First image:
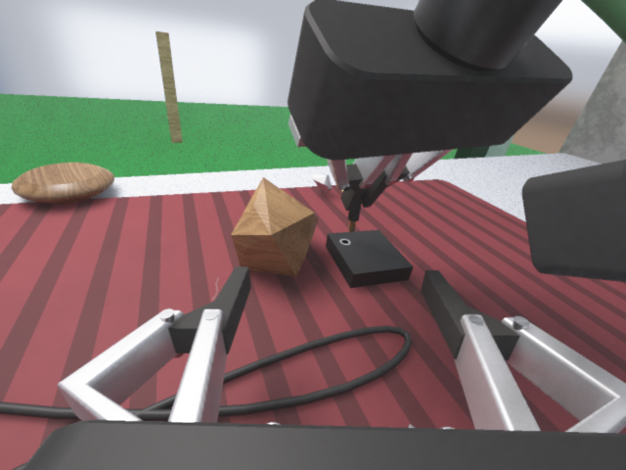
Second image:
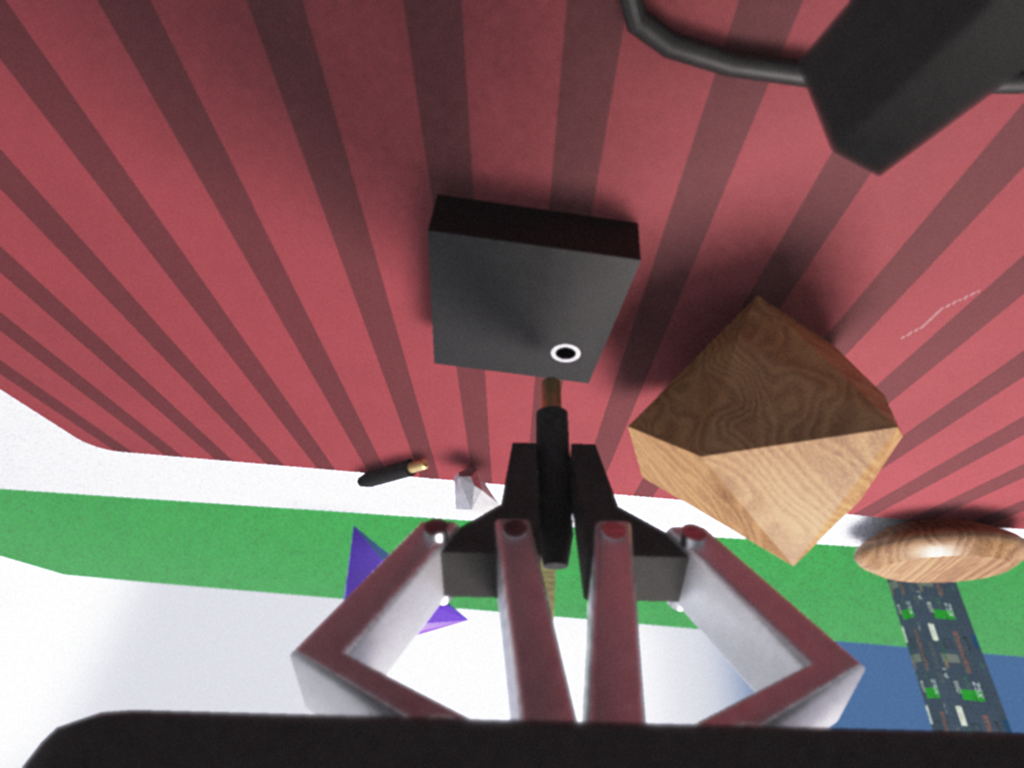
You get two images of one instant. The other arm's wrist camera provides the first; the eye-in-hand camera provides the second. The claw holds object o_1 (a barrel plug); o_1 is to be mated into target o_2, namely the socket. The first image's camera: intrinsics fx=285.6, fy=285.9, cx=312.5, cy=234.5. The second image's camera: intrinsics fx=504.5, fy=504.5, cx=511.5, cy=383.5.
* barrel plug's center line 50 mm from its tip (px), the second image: (555, 561)
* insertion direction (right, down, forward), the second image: [0.09, -0.83, 0.55]
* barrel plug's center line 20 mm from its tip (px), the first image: (354, 208)
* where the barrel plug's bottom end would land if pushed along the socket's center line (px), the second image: (552, 353)
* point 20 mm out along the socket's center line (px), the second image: (563, 412)

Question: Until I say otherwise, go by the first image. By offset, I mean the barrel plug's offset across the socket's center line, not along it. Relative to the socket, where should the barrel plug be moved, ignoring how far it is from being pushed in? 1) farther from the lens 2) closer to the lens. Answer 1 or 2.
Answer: 2

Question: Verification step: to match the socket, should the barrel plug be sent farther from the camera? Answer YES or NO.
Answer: NO

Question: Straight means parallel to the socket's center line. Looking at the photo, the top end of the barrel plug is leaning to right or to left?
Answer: left
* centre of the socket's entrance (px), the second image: (565, 353)

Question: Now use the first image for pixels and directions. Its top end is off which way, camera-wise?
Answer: Toward the camera.

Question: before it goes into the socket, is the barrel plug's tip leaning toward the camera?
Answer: no
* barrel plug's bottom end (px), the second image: (551, 380)

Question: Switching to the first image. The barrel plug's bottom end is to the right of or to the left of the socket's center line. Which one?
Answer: right

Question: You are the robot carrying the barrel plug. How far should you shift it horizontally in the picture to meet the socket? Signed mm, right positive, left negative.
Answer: -2.9 mm
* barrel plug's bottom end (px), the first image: (351, 230)
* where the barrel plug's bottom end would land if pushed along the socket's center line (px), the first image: (349, 241)
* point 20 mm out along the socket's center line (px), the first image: (349, 220)
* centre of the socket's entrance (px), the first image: (345, 241)
